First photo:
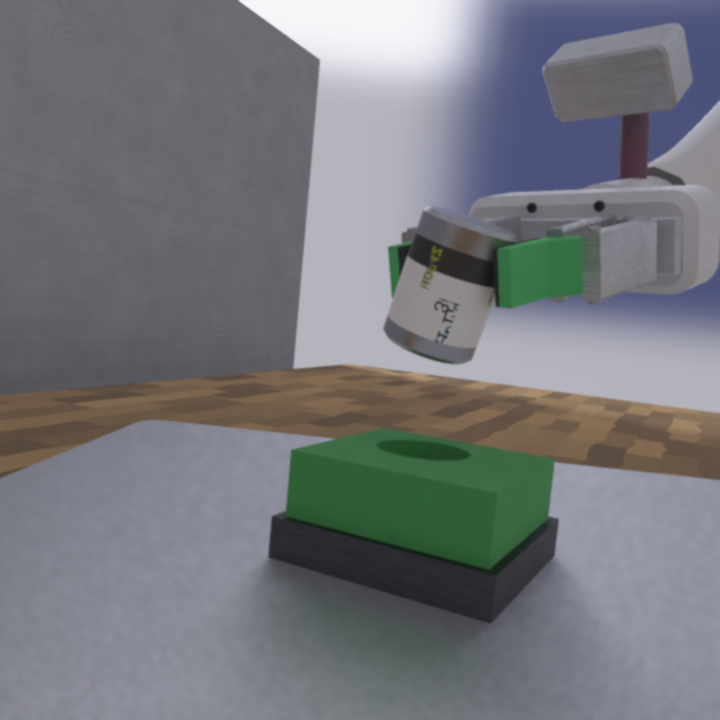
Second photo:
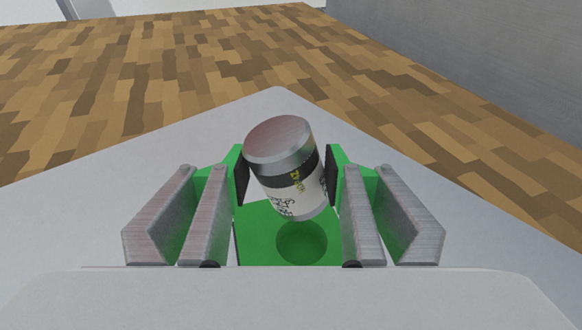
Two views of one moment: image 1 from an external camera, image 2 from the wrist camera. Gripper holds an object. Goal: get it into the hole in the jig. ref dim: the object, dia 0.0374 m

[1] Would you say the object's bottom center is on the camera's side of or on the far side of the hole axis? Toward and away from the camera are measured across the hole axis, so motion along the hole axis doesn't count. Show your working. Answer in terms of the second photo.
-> The second photo: bottom at x=302, y=198, hole at x=301, y=240
The first photo: bottom at x=426, y=346, hole at x=423, y=449
Let g be the gap along the axis, d the offset away from the second photo's camera, and s the offset to the right in the second photo
s ≈ -0.8 mm
In the second photo it looks 25.9 mm out along the axis: 0.5 g + 0.86 d = 25.9
In the first photo it looks 40.5 mm out along the axis: 0.98 g - 0.14 d + 0.13 s = 40.5
Solving: g = 42.2 mm, d = 5.6 mm
So: Far side
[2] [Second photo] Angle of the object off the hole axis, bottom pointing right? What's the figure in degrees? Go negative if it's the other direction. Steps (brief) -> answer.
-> Bottom at x=302, y=198
50 mm back along its center line: x=275, y=138
If it were straight, that would be at x=305, y=134
The difference has a component of 30.1 px left
At about 1.97 px/mm, that's 30.1 / 1.97 = 15.3 mm
Its upper end leans asin(15.3 / 50) = 18° that way, so its bottom points right
So: 18
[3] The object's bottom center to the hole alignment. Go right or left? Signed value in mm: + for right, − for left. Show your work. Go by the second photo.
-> Bottom at x=302, y=198, hole at x=301, y=240
Gap along the axis ≈ 42.1 mm
Pushed straight in, it lands at x=300, y=233
Its miss has a component of 1.1 px left
Scale that way ≈ 1.34 px/mm
Offset = 1.1 / 1.34 = 0.8 mm
So: 0.8
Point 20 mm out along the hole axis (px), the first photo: x=428, y=401
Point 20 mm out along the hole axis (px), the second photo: x=302, y=224
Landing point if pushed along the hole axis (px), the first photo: x=415, y=450
